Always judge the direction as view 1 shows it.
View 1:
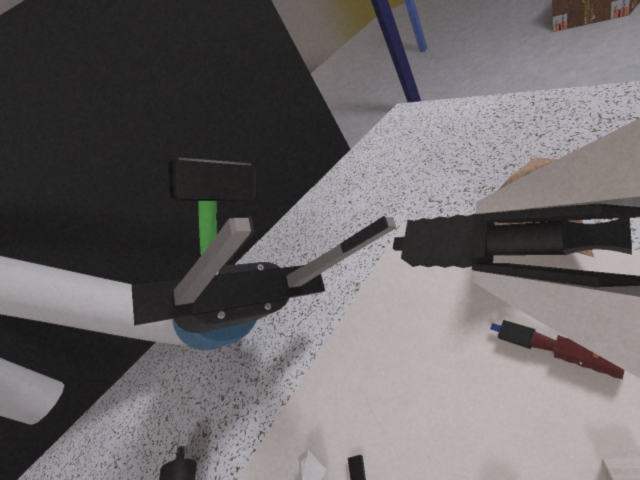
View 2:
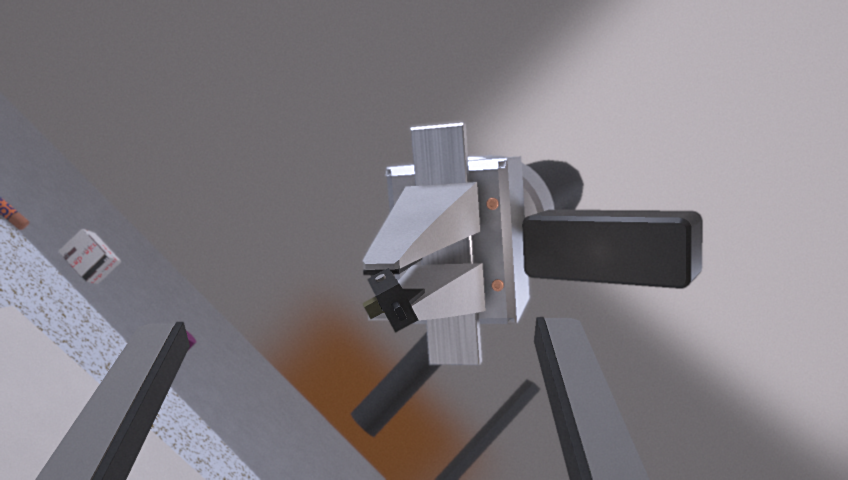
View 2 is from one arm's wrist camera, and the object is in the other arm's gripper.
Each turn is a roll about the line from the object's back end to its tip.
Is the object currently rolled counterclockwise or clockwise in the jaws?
clockwise
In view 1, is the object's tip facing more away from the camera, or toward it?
away
